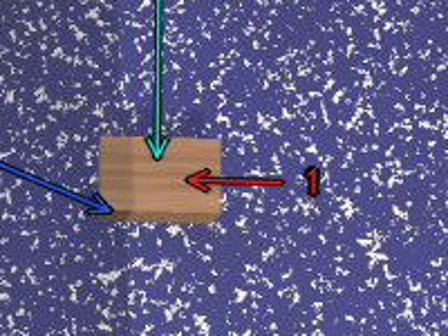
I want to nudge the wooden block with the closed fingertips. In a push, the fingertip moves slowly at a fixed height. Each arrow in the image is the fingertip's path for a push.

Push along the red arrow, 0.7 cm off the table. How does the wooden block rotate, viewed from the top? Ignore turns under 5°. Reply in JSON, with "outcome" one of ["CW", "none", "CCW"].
{"outcome": "none"}
